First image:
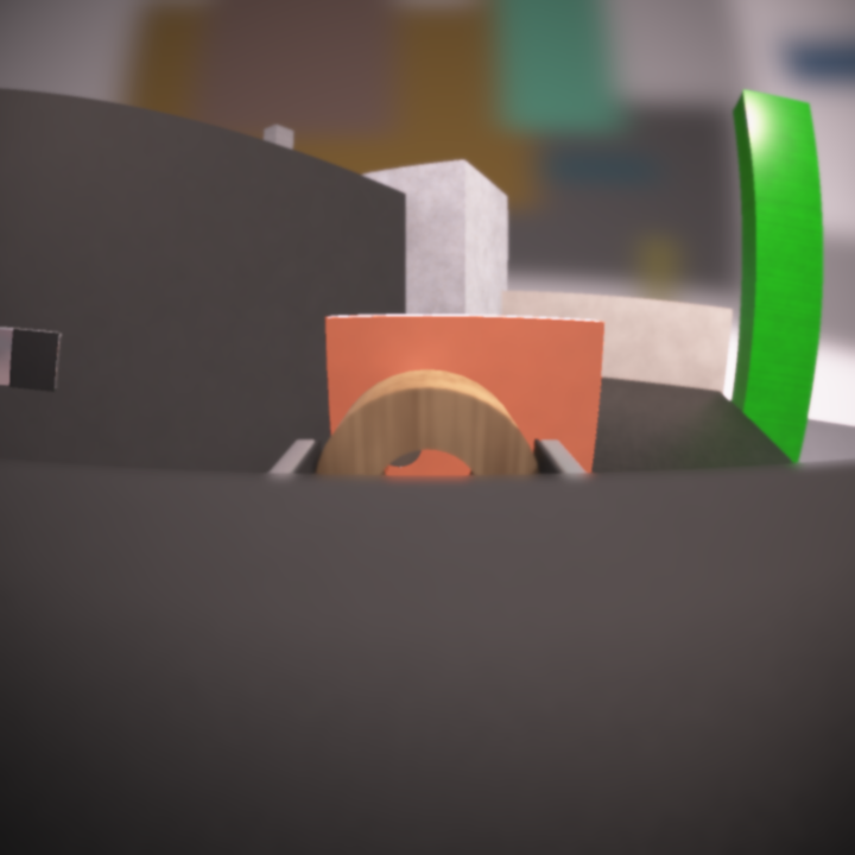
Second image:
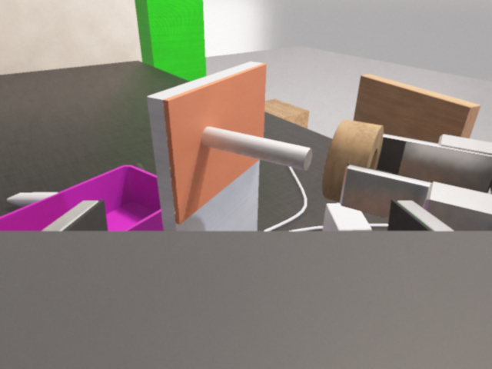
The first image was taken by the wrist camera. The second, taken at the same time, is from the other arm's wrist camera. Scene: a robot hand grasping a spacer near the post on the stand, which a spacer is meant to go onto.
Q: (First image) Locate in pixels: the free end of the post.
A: [398, 445]

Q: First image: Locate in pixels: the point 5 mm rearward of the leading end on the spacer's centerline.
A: [427, 473]

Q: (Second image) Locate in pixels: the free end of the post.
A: [308, 159]

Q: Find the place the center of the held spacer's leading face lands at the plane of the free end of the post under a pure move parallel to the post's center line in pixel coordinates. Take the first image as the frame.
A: [427, 444]

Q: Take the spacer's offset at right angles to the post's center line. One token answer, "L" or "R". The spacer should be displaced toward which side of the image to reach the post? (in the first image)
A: L

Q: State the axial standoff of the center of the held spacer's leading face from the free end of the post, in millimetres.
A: 10.8

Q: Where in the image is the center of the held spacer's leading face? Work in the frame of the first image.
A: [427, 463]

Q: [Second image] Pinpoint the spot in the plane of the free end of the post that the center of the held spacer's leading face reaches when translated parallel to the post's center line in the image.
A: [312, 154]

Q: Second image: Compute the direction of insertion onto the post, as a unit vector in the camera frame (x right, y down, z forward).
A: [-0.88, -0.25, 0.41]

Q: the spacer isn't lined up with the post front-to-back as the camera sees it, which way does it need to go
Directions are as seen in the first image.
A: back, away from the camera

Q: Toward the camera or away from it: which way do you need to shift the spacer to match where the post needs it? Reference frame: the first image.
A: Away

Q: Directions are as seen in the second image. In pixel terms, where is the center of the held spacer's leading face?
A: [335, 159]

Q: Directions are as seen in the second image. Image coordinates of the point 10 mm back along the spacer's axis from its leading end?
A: [357, 164]

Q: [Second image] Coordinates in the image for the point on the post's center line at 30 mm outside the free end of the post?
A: [376, 175]

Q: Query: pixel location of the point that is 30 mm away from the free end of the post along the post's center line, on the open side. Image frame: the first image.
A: [386, 509]

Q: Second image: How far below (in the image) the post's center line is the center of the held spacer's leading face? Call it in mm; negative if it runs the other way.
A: -2.6

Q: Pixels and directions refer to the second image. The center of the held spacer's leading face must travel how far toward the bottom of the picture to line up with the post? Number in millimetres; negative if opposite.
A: 2.6
